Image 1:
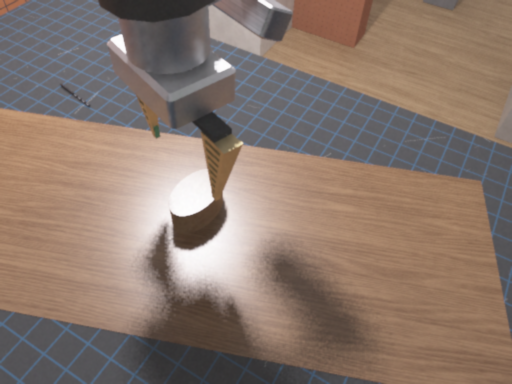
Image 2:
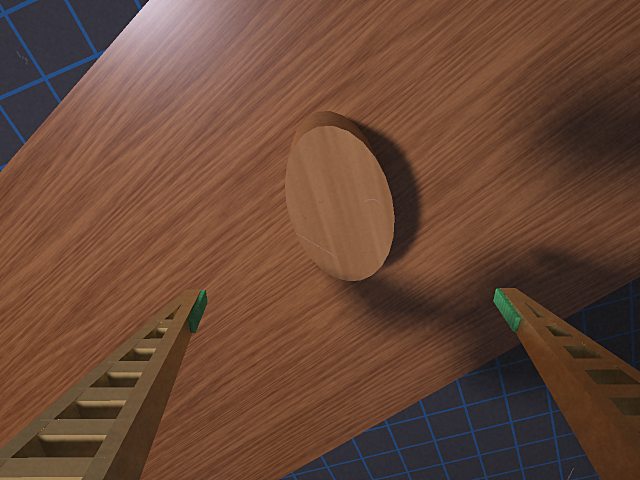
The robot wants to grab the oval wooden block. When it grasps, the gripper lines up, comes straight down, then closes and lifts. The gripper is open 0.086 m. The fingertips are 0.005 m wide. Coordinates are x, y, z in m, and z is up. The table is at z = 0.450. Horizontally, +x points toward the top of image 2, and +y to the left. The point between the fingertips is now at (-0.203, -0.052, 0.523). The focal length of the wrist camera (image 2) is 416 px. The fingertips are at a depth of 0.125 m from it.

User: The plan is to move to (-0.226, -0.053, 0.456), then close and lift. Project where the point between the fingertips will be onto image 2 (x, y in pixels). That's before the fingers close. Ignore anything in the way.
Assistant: (342, 253)

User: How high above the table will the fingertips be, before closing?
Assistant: 0.006 m

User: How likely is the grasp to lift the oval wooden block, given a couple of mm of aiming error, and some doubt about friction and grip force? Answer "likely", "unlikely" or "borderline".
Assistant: unlikely

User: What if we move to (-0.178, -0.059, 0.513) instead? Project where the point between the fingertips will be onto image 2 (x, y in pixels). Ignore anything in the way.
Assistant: (374, 204)

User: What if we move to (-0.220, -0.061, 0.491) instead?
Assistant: (365, 282)

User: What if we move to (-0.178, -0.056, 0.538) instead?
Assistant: (376, 242)

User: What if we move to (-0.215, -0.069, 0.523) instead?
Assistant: (403, 325)

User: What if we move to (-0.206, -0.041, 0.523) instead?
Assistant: (313, 303)

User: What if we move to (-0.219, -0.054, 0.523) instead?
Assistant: (356, 336)

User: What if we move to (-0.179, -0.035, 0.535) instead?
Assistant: (291, 241)

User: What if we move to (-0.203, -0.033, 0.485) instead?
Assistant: (295, 238)
